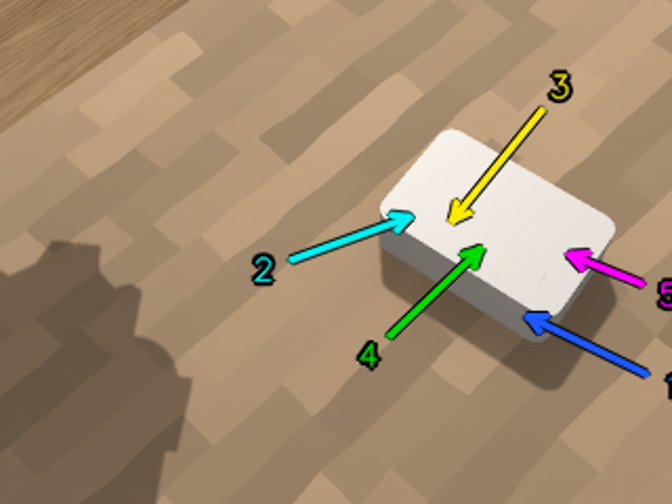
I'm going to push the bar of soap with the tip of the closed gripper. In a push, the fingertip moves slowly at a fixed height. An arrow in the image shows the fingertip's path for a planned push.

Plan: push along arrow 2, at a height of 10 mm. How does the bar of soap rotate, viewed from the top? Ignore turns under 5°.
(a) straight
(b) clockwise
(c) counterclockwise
b
